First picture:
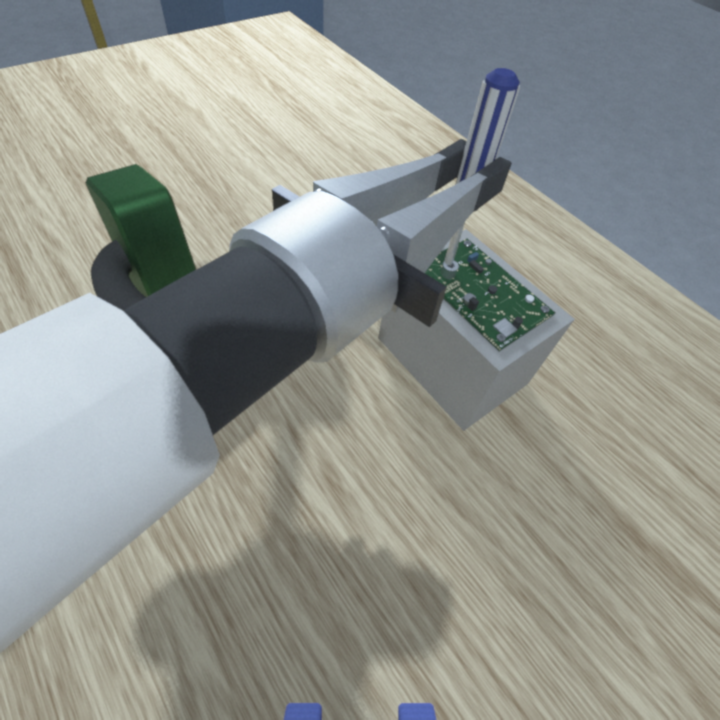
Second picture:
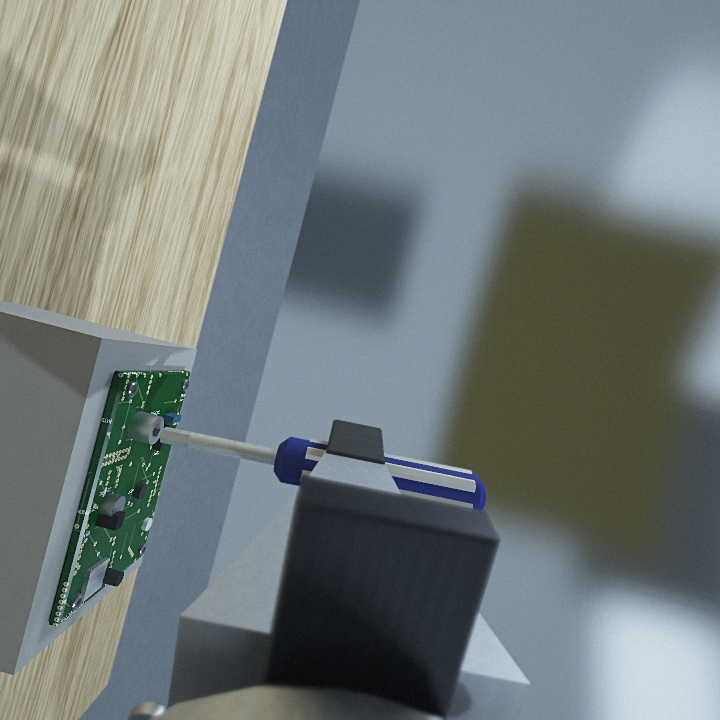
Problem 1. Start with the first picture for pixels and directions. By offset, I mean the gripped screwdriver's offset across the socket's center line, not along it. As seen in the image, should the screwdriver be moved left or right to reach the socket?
Right
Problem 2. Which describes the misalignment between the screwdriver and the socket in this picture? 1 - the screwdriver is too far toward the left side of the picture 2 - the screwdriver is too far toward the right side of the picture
1
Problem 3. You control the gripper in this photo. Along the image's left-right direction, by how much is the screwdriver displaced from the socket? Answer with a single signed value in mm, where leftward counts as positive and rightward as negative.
+2.0 mm
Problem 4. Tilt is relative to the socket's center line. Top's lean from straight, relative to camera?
4° away from the camera.
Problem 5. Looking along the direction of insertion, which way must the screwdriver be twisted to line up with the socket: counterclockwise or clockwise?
clockwise
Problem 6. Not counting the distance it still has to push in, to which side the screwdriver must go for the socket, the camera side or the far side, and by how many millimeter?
To the far side, 2.8 mm.
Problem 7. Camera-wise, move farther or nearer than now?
Farther
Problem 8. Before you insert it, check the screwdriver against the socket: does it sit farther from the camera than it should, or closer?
Closer
